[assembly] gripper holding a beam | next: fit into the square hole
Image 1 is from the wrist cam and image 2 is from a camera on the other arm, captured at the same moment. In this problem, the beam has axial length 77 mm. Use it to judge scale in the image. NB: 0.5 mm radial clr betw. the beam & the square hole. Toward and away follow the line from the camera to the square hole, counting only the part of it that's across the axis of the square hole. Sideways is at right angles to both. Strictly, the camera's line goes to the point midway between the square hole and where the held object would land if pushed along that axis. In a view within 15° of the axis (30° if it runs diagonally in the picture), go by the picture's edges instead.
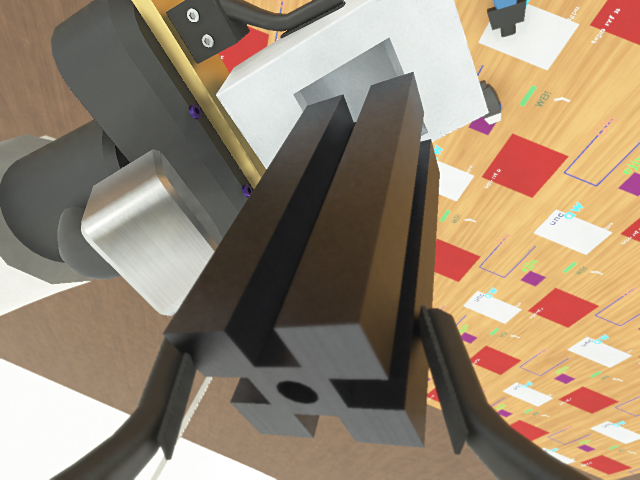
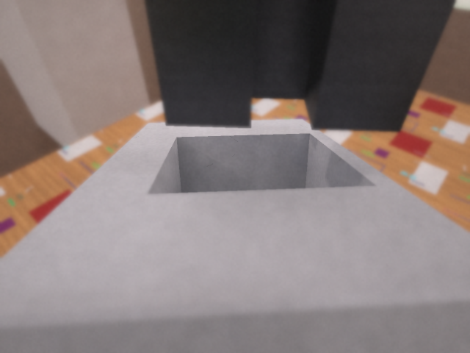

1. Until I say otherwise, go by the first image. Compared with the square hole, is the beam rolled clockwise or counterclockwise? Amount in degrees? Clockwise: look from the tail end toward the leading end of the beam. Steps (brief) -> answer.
Across its leading end, its midline runs from (326, 152) to (427, 125)
Matched to the square hole, that would run from (329, 156) to (425, 120)
So it's rolled about 6° clockwise
Answer: Clockwise, 6 degrees
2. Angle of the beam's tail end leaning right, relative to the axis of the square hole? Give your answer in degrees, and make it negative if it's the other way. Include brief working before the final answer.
Leading end at (374, 139)
50 mm back along its center line: (336, 263)
If it were straight, that would be at (419, 235)
The difference has a component of 87.9 px left
At about 5.34 px/mm, that's 87.9 / 5.34 = 16.5 mm
Its tail end leans asin(16.5 / 50) = 19° that way, so its leading end points right
Answer: -19
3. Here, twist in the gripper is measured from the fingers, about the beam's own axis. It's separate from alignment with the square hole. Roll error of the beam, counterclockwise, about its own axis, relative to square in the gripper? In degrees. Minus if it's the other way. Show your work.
Across its leading end, its midline runs from (326, 152) to (427, 125)
Square in the fingers, that would run from (323, 133) to (428, 146)
So it's rolled about 24° counterclockwise
Answer: 24
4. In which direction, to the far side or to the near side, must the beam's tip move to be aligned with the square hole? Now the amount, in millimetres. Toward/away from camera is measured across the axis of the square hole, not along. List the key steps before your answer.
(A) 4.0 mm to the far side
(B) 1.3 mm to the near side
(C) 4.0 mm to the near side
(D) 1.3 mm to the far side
The first image: leading end at (374, 139), square hole at (362, 114)
The second image: leading end at (275, 81), square hole at (251, 155)
Let g be the gap along the axis, d the offset away from the first image's camera, and s the offset to the right in the first image
s ≈ -0.1 mm
In the first image it looks 7.8 mm out along the axis: 0.31 g + 0.95 d = 7.8
In the second image it looks 12.3 mm out along the axis: 0.95 g + 0.03 d + 0.3 s = 12.3
Solving: g = 12.9 mm, d = 4.0 mm
Answer: C
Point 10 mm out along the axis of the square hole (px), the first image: (367, 124)
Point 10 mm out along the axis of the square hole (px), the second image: (251, 99)
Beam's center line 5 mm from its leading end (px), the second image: (278, 50)
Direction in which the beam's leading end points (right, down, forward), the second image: [0.00, 0.76, 0.65]
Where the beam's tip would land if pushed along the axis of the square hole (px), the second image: (272, 154)
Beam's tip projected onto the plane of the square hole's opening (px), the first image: (367, 125)
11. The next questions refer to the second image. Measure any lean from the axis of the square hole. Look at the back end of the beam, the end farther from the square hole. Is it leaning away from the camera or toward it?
Toward it
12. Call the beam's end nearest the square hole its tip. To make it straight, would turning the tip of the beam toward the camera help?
Yes
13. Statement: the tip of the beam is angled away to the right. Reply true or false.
false
